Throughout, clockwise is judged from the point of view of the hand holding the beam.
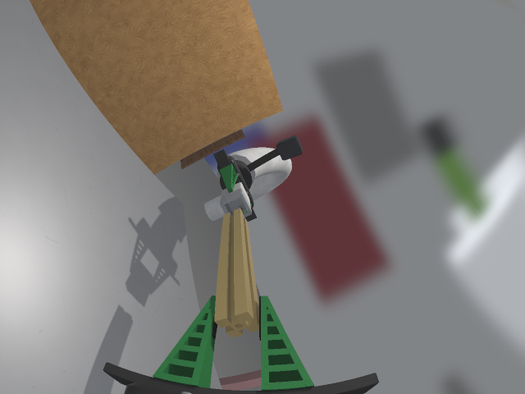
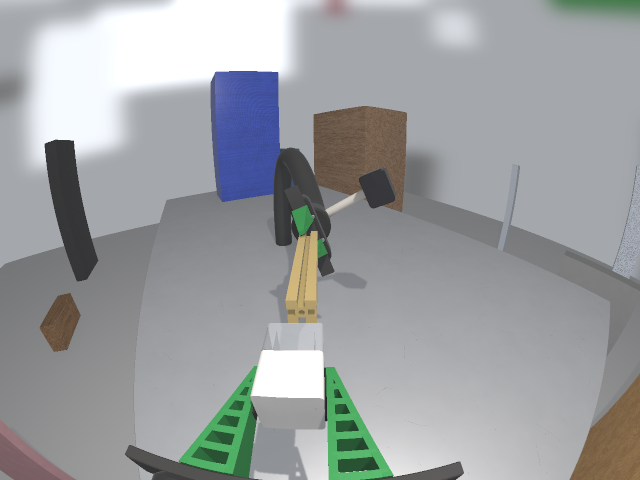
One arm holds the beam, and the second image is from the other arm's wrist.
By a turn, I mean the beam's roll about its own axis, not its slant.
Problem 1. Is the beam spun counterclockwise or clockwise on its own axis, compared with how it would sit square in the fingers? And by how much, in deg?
21° counterclockwise
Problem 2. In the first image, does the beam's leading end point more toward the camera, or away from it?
Away
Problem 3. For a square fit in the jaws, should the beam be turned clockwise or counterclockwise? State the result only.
Clockwise
